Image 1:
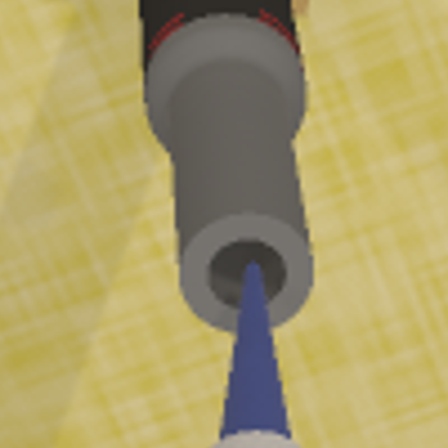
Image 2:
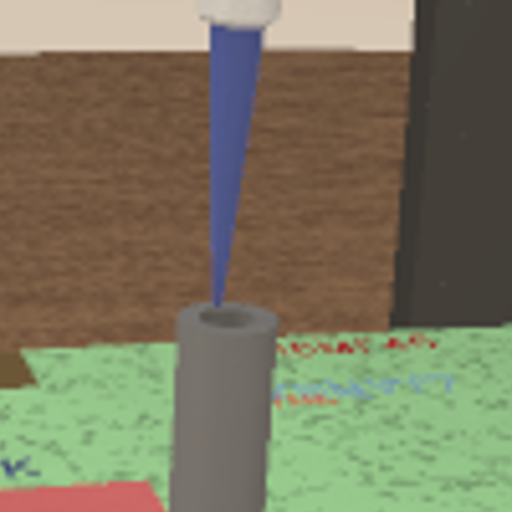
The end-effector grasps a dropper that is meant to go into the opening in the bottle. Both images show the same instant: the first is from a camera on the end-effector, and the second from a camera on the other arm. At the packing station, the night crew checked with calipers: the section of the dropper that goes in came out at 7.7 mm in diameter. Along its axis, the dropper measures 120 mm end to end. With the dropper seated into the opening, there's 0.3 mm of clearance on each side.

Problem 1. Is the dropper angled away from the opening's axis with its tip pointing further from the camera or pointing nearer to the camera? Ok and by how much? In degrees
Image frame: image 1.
0°
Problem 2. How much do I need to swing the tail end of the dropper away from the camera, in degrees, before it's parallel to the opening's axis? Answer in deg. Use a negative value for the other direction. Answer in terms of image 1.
0
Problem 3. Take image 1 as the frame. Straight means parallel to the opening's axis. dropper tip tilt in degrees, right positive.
3
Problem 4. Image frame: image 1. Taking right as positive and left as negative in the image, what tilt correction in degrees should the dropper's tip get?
-3°
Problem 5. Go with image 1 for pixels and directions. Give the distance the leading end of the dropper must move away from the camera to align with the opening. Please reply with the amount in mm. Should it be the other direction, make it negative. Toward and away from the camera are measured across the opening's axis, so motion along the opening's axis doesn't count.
+1.6
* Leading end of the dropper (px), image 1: (253, 269)
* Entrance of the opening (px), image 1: (246, 274)
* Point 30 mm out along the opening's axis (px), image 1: (263, 418)
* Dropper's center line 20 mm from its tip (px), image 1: (254, 363)
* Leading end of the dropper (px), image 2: (216, 304)
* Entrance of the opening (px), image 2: (228, 317)
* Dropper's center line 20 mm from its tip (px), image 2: (227, 169)
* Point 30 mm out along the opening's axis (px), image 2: (239, 111)
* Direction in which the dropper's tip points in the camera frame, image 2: [-0.03, 0.89, 0.45]
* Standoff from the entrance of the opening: 1.9 mm
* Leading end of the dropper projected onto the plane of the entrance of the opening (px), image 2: (216, 317)
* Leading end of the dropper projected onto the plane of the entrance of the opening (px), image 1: (252, 260)
